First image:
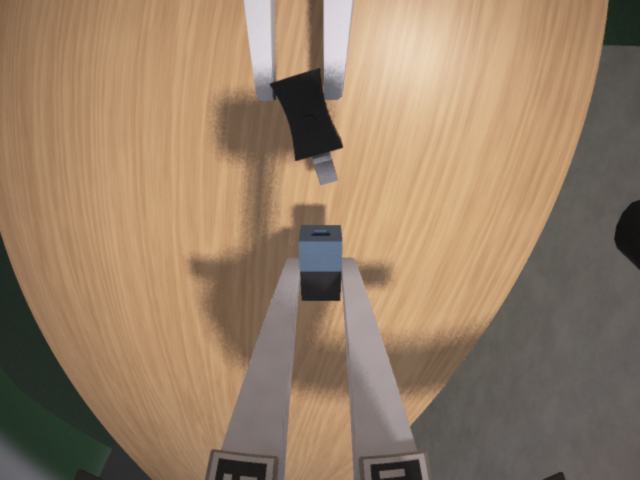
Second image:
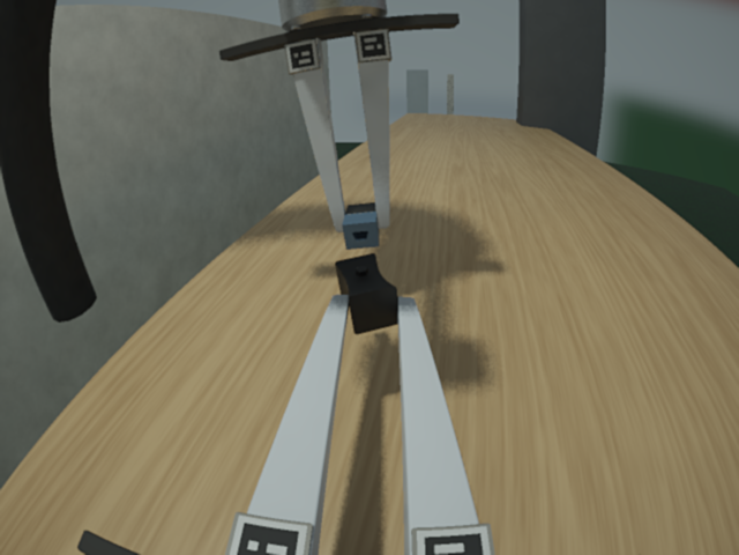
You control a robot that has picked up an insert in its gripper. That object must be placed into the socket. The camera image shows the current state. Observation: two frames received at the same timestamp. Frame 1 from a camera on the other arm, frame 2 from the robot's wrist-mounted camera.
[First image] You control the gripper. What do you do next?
Tilt the insert's rear end 16 degrees to the right, pivoting on its tip. Shift the insert 3.5 mm to the left and 3.1 mm toward the viewer. Then push it straight in.
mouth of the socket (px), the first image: x=320, y=232
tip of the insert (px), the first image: x=329, y=181
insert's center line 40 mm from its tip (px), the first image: x=300, y=87
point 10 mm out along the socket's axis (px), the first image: x=320, y=211
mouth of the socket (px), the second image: x=360, y=236
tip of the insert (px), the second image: x=351, y=261
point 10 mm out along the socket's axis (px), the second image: x=359, y=244
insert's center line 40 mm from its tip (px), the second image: x=371, y=304
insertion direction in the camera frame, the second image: [0.03, -0.50, 0.86]
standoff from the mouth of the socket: 22.5 mm
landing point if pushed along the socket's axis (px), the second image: x=355, y=241
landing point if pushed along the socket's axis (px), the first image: x=328, y=229
